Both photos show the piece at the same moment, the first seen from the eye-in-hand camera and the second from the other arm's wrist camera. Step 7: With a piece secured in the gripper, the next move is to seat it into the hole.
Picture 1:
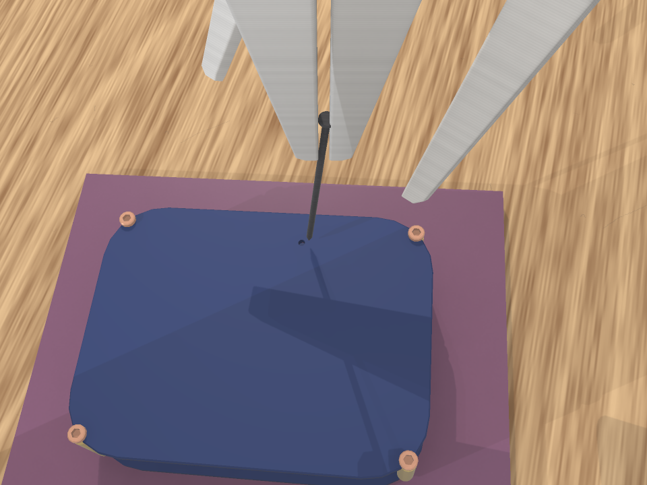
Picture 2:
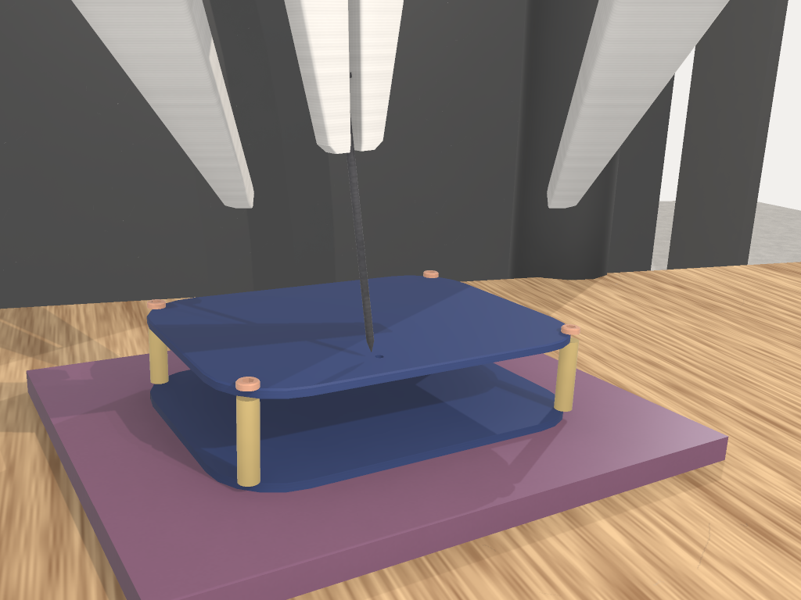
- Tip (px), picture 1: (308, 240)
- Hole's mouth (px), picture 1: (301, 242)
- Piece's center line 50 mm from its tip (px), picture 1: (322, 152)
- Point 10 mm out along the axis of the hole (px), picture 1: (298, 228)
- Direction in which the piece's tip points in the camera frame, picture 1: [-0.08, 0.43, 0.90]
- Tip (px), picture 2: (371, 351)
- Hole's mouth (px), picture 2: (379, 356)
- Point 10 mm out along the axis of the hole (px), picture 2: (380, 316)
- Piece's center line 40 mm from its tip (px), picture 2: (353, 186)
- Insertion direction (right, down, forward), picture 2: [-0.04, 0.96, 0.26]
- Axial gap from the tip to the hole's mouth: 2 mm
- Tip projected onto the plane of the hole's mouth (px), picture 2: (371, 358)
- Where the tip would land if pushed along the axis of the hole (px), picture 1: (309, 242)
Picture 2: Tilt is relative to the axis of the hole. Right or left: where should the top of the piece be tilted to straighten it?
right
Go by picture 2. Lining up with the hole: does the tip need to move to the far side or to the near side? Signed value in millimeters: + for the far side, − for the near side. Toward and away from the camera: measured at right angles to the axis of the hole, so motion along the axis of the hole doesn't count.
1
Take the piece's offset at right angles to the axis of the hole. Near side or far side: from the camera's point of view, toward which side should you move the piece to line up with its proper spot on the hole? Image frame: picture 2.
Far side
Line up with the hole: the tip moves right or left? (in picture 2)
Right
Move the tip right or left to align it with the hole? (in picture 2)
Right
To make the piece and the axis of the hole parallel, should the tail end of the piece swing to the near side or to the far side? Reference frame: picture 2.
Far side
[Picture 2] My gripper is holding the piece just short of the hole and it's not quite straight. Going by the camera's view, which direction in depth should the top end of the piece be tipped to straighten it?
Away from the camera
